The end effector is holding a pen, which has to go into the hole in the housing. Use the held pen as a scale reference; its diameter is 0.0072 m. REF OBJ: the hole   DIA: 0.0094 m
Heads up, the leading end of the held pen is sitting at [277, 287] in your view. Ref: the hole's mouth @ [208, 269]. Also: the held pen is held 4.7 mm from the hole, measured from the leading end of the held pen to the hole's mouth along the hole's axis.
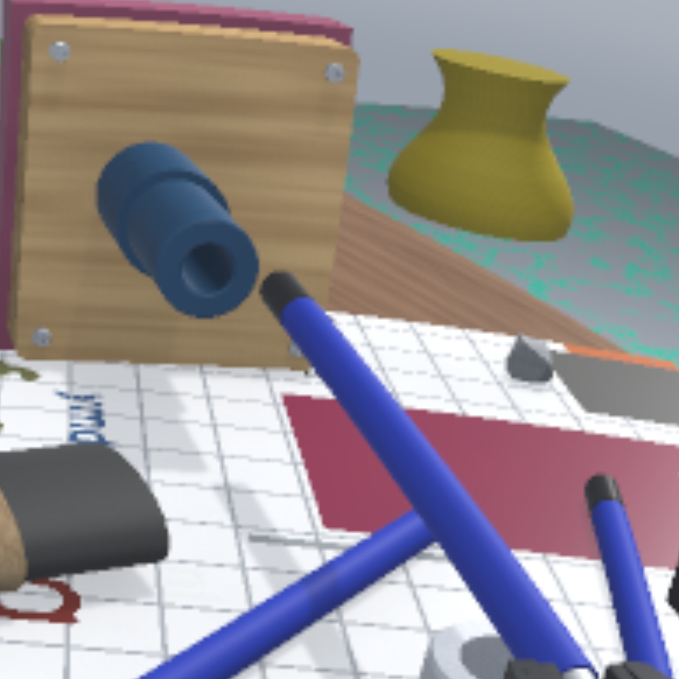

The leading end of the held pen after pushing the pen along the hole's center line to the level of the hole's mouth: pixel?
[270, 278]
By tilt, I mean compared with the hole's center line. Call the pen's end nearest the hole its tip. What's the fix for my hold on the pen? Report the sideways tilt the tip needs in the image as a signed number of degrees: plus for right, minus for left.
2°
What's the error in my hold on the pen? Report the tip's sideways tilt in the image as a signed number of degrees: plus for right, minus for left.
-2°
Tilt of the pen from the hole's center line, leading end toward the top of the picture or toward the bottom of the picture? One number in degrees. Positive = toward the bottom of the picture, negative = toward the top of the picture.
-3
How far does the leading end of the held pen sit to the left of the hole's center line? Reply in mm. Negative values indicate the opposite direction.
-12
